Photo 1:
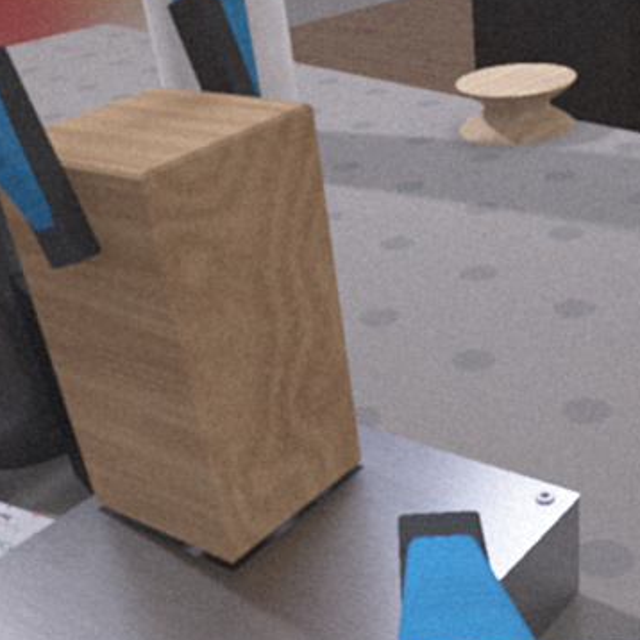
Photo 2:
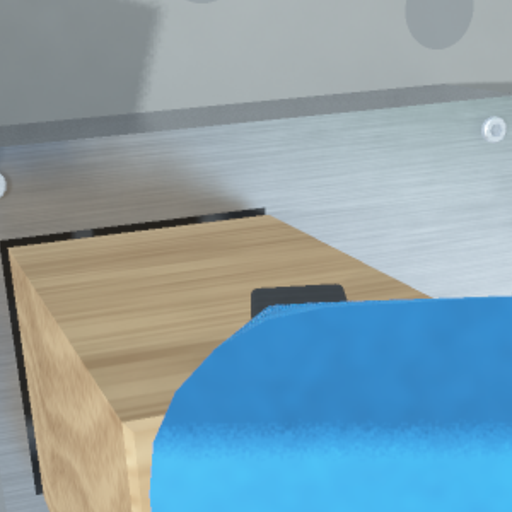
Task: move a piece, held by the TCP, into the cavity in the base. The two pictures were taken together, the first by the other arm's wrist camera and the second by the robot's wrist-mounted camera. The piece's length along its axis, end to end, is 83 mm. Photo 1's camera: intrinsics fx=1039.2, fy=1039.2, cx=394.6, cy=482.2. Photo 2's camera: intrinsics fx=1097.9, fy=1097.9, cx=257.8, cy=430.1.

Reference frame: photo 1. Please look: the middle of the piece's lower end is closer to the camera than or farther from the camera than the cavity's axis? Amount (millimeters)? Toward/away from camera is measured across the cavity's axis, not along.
Closer, 0.5 mm
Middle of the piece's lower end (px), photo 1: (231, 483)
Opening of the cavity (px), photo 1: (231, 488)
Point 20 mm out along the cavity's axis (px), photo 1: (215, 415)
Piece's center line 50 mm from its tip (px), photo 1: (186, 286)
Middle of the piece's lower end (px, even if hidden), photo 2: (154, 356)
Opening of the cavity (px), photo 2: (149, 353)
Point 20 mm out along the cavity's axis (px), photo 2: (180, 389)
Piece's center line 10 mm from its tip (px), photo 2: (169, 373)
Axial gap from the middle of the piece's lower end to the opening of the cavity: 1.5 mm
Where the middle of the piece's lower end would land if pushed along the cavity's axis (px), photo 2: (152, 353)
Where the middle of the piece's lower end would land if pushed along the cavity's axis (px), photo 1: (232, 489)
